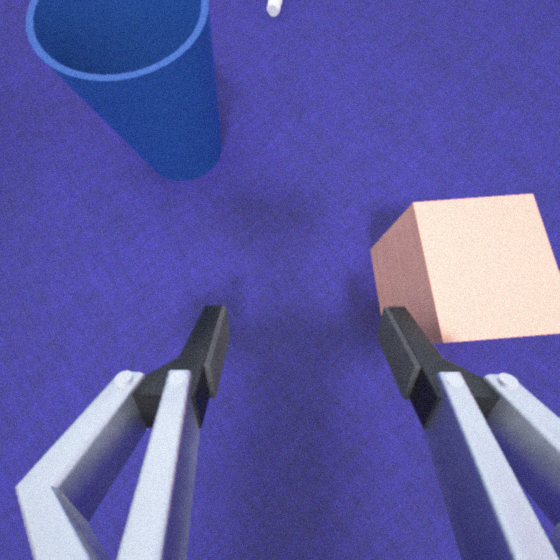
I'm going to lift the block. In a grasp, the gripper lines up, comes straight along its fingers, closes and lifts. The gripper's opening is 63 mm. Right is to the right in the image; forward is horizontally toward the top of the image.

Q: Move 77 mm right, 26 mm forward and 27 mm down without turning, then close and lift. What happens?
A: It's held firmly, and lifts cleanly.

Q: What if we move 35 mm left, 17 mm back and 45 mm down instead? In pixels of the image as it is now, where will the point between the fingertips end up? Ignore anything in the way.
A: [235, 359]

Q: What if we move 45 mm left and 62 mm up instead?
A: [106, 292]

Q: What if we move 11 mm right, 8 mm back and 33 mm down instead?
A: [319, 343]

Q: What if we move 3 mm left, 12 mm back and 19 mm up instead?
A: [302, 352]

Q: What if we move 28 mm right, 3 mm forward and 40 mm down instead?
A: [347, 323]

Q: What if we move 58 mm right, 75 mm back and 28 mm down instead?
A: [431, 495]

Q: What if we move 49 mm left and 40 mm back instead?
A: [177, 426]
